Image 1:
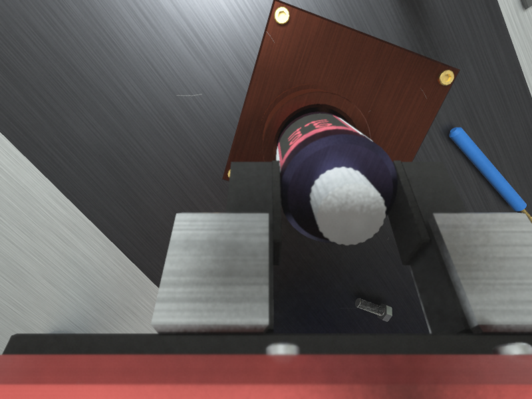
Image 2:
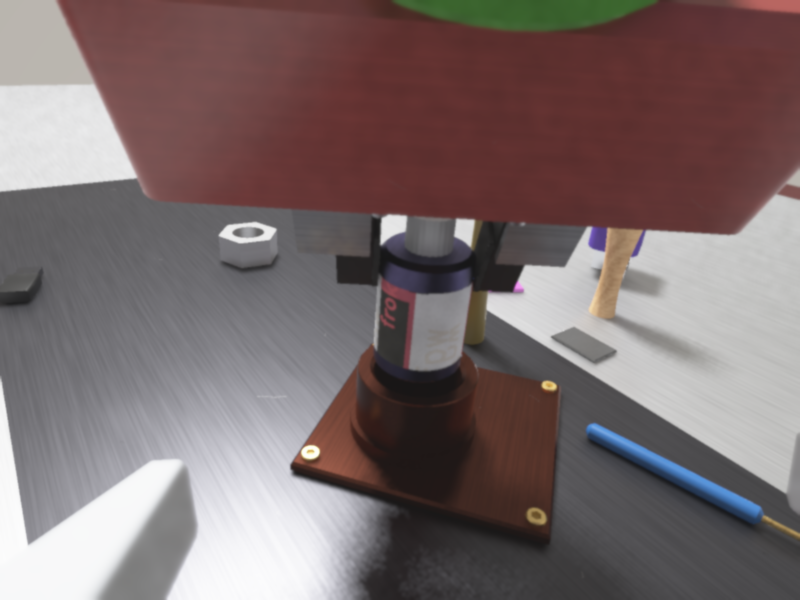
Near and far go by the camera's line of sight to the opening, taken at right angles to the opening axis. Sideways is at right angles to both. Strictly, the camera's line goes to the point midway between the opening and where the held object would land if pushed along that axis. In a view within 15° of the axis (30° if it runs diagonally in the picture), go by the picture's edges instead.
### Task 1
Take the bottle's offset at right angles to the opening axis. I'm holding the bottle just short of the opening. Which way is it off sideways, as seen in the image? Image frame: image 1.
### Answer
Left.
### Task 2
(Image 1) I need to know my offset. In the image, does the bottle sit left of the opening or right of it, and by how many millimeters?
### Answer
Left of it, 1.0 mm
